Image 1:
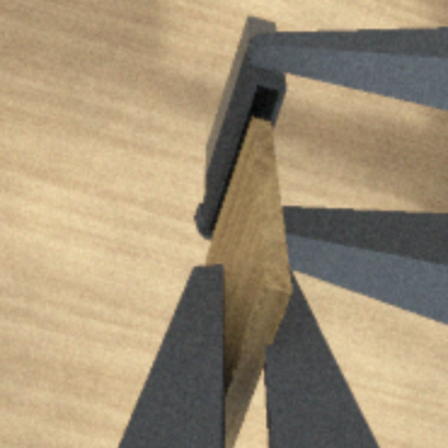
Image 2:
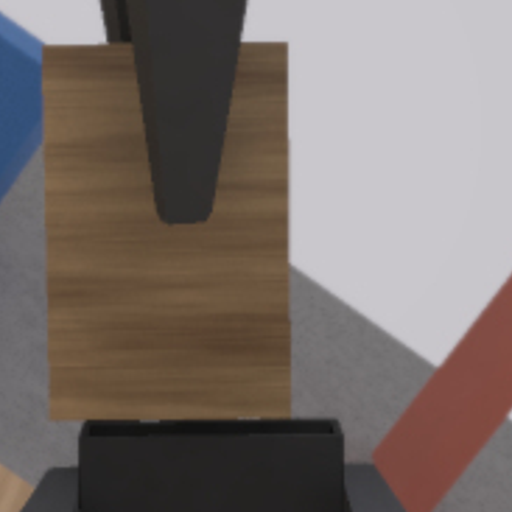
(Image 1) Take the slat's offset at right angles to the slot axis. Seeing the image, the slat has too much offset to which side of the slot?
The left

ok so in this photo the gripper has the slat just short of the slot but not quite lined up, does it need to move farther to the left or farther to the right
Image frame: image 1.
farther to the right

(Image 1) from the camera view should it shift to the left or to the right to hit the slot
to the right

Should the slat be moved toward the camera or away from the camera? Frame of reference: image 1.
toward the camera

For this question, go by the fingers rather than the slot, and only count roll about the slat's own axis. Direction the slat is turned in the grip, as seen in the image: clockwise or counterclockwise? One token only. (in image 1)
clockwise

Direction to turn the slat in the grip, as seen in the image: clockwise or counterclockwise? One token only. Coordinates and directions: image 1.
counterclockwise

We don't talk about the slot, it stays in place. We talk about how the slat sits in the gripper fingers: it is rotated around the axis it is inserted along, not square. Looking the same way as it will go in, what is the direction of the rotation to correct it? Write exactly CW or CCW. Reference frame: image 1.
CCW
